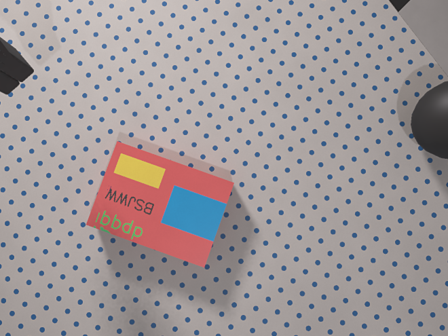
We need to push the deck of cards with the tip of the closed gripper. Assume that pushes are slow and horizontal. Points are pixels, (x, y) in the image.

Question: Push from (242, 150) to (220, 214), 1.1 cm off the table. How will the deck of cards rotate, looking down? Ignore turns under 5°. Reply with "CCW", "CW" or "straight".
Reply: CW
